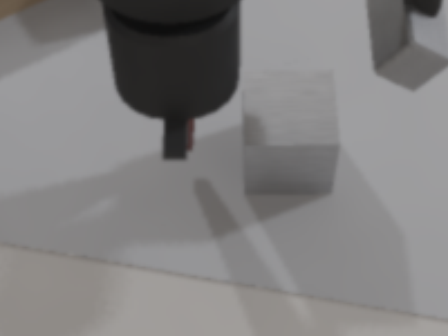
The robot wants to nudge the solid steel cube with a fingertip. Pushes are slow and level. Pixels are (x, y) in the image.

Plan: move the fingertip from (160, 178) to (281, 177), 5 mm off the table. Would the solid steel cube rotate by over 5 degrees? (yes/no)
yes
